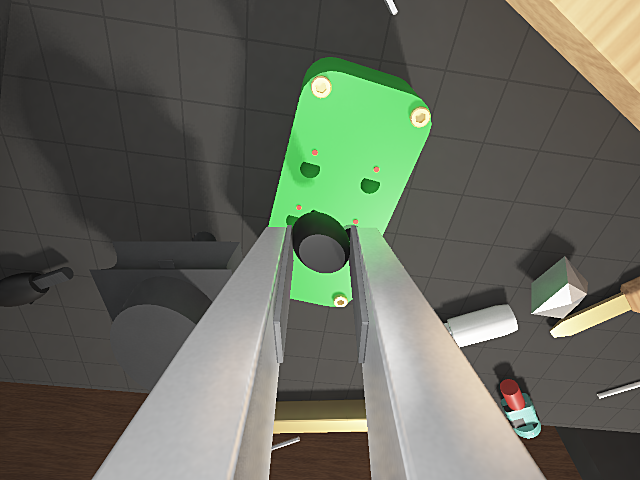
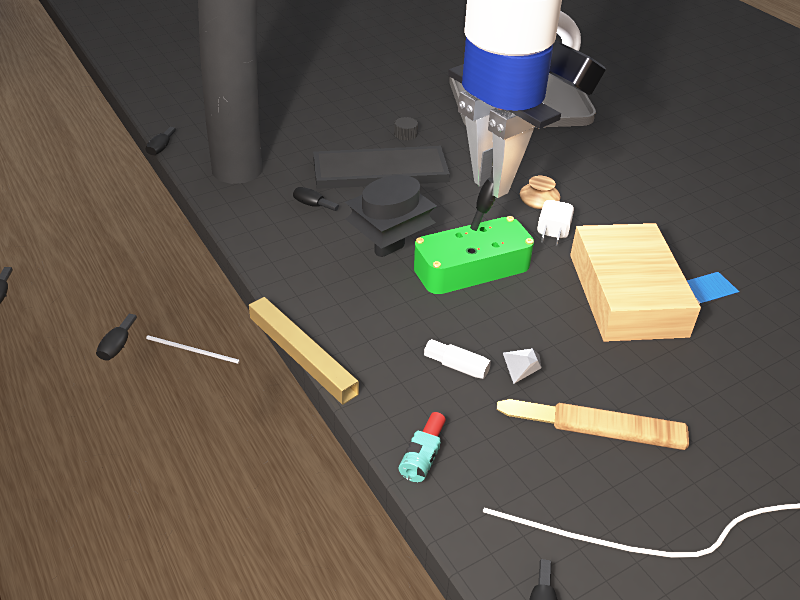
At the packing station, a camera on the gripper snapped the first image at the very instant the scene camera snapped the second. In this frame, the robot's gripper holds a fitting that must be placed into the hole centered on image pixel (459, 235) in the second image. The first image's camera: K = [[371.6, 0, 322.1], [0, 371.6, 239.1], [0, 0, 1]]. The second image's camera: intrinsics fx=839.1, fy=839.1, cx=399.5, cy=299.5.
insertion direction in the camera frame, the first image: [0.00, -0.57, 0.82]

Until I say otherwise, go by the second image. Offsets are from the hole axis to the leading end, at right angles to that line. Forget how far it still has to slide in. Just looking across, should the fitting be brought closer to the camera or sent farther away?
farther away
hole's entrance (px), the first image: x=295, y=221
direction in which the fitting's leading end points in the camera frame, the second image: [-0.31, 0.82, 0.49]

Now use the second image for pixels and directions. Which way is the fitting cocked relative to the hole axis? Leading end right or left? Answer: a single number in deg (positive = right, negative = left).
-15

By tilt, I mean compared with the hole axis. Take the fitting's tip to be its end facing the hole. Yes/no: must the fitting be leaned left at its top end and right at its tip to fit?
yes

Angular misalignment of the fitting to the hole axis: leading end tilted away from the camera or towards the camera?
towards

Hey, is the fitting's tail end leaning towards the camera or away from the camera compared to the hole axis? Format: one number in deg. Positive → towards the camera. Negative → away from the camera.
-13
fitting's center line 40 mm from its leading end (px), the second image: x=491, y=185
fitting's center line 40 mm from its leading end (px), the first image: x=321, y=249
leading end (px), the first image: x=317, y=217
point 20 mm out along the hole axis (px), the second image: x=461, y=215

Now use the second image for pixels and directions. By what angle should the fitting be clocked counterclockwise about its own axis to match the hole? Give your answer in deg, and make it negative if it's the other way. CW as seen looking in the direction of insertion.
13

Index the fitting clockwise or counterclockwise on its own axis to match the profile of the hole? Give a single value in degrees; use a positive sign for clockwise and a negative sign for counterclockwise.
-13
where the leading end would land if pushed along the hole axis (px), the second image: x=472, y=237
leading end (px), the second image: x=473, y=228
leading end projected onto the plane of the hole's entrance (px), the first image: x=318, y=205

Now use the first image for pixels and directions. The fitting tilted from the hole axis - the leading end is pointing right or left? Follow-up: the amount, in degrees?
0°
